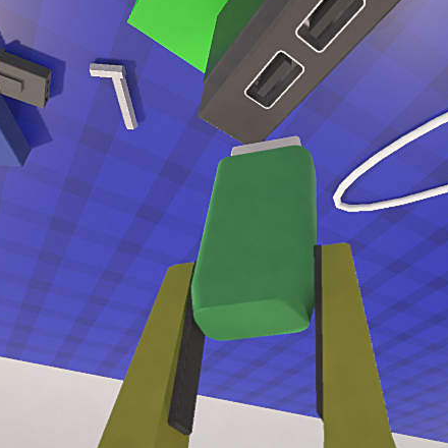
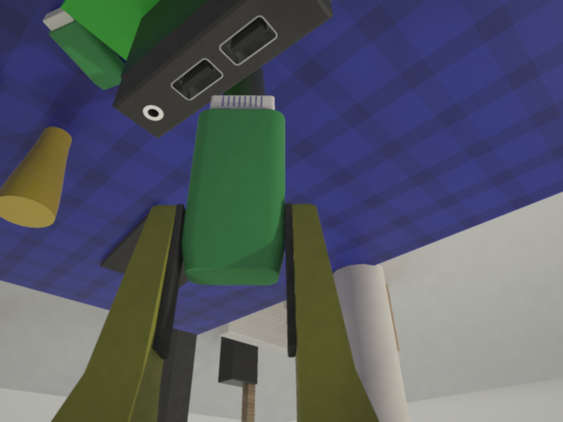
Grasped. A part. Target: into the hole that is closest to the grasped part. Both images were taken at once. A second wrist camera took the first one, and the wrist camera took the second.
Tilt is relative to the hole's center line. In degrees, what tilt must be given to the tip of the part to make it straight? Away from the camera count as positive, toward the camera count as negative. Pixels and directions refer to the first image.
-6.4°

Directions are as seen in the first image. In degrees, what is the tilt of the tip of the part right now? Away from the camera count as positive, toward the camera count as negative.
+6.4°

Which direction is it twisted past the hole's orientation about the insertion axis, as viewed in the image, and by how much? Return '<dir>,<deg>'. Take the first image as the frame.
clockwise,38.0

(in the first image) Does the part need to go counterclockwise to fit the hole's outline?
Yes
